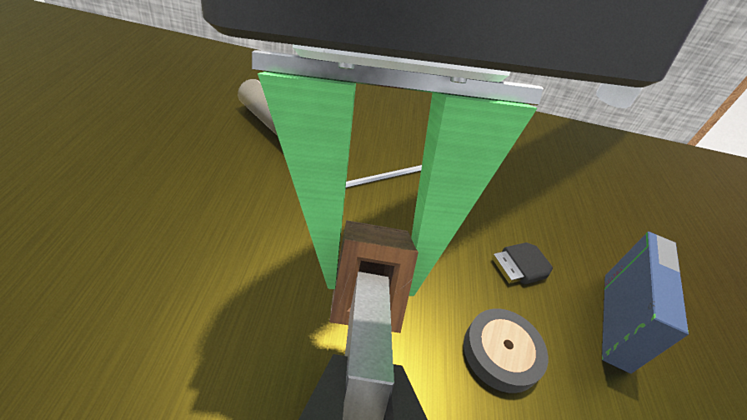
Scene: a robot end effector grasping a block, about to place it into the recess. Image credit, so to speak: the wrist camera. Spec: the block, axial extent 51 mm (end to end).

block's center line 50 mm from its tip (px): [364, 405]
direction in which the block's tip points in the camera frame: [0.00, -0.31, 0.95]
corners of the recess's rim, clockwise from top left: [360, 261], [395, 267], [385, 312], [352, 307]
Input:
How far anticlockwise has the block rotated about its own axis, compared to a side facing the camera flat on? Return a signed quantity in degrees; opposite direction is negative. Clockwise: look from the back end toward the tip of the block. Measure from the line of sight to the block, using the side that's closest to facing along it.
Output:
-9
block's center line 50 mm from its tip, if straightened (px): [377, 383]
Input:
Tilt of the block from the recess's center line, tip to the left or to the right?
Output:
right
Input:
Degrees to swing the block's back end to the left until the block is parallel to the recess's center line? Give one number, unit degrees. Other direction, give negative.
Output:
-4
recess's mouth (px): [373, 287]
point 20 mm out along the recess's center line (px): [376, 312]
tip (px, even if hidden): [368, 294]
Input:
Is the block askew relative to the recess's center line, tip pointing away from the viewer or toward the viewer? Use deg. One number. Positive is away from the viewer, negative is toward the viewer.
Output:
-6
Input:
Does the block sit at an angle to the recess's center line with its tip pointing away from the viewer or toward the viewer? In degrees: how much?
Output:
toward, 6°
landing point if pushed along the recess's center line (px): [368, 287]
